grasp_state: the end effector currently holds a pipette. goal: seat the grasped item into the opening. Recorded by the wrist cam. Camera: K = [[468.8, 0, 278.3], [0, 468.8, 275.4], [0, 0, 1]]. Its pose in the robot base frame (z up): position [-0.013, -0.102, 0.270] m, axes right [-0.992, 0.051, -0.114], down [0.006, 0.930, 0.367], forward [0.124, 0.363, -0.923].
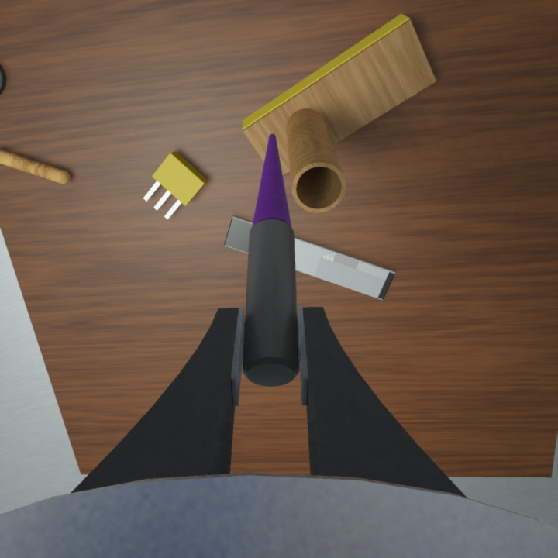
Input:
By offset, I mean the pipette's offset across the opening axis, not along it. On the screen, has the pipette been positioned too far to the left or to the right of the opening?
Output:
It has been positioned too far to the left.
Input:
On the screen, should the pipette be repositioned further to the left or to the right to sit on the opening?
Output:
It should be repositioned further to the right.
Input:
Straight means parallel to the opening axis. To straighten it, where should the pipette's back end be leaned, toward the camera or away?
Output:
It should be leaned toward the camera.
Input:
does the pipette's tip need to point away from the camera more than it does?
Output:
yes
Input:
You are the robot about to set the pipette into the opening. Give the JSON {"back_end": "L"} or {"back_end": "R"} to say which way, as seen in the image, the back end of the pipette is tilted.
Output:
{"back_end": "L"}
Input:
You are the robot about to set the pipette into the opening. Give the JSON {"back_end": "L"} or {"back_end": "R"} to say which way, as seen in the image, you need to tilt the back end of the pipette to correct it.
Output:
{"back_end": "R"}
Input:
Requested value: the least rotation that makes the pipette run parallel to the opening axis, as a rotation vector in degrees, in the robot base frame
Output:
[17, -1, 2]
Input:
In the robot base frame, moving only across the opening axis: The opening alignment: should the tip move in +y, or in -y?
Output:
+y
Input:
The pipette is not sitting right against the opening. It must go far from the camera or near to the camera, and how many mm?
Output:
Far from the camera, by 25.4 mm.
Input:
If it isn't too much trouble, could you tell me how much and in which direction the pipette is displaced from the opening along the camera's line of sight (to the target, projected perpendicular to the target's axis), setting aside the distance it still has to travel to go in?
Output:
25.4 mm toward the camera
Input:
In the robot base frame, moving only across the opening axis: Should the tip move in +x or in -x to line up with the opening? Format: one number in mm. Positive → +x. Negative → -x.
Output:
-15.7
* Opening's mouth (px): (318,188)
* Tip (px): (272,136)
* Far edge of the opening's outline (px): (321,208)
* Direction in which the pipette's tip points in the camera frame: [0.00, -0.77, 0.64]
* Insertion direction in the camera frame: [-0.02, -0.55, 0.83]
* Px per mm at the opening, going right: 2.6
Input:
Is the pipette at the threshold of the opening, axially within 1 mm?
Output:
No
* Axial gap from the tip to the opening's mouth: 10.0 mm
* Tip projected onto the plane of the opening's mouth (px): (272,128)
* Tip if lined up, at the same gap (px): (321,199)
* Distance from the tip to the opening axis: 28.9 mm
